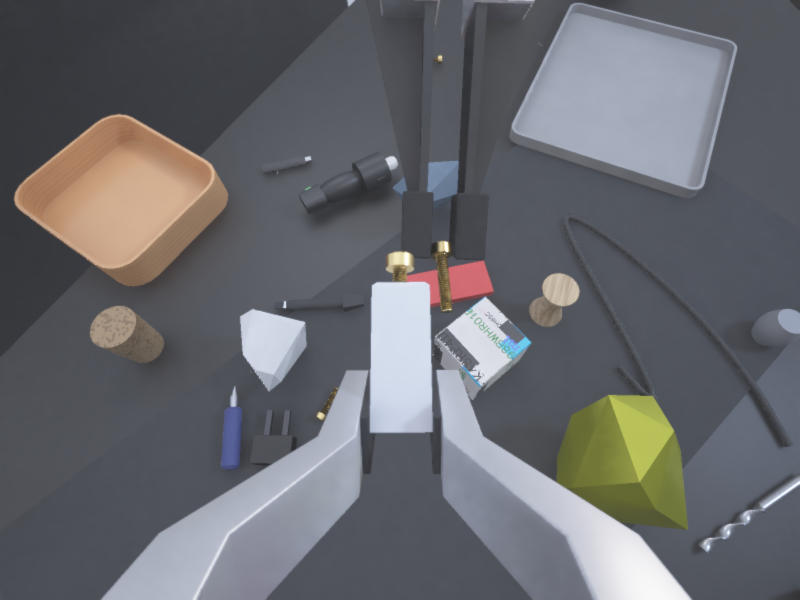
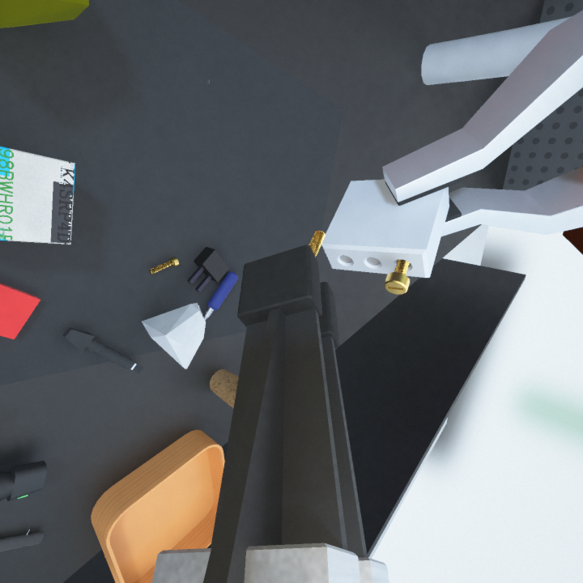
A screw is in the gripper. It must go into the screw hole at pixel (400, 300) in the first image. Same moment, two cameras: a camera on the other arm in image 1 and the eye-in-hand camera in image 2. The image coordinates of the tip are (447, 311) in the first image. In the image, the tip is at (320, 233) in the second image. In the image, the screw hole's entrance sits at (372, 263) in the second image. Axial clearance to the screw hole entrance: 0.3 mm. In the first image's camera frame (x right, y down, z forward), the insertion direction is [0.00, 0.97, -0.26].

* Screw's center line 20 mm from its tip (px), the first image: (441, 254)
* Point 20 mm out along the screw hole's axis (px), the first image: (400, 236)
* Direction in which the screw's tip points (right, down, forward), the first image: [0.07, 0.96, -0.29]
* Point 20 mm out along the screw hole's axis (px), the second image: (355, 309)
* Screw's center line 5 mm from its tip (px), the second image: (315, 244)
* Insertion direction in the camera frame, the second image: [0.39, -0.81, 0.44]
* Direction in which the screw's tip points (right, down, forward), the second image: [0.39, -0.84, 0.38]
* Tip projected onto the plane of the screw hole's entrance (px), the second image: (320, 233)
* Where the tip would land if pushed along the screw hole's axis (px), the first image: (447, 312)
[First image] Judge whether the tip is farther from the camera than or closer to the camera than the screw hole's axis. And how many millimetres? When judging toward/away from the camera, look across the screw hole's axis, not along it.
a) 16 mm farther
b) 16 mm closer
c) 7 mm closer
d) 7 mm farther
a
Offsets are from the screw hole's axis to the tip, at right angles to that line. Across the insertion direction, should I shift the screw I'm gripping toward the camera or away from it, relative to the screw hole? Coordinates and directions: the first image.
I should shift it toward the camera.
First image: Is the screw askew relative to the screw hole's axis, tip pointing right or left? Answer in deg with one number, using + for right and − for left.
4
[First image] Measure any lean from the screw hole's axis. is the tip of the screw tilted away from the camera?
no
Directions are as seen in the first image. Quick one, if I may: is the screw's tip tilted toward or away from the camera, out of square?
Toward
